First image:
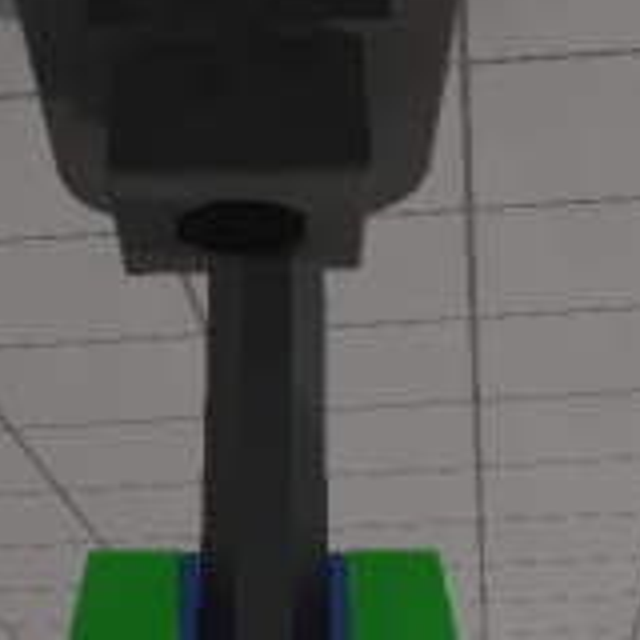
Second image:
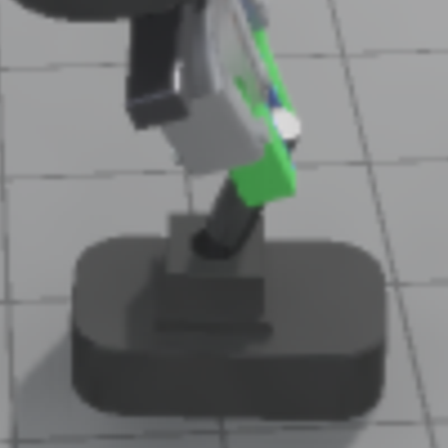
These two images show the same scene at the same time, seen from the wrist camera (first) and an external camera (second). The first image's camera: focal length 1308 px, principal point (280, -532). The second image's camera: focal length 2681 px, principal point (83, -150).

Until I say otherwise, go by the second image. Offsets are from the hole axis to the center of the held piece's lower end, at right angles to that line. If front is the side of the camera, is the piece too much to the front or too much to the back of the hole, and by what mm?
Too much to the back, 1.8 mm.

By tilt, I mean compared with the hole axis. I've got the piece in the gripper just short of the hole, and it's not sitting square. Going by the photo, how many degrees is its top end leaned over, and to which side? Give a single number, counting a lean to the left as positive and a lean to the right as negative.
-19°

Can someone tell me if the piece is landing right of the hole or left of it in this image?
It's landing right of it.
